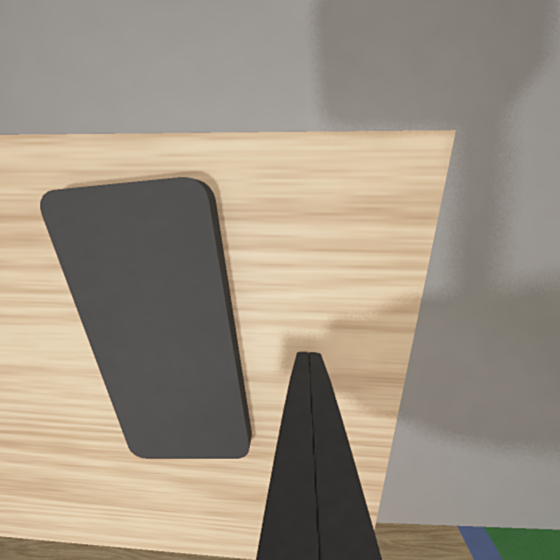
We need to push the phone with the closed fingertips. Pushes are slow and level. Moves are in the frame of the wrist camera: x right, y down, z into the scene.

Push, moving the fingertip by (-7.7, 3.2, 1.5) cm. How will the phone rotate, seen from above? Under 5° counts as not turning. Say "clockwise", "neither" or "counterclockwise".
clockwise
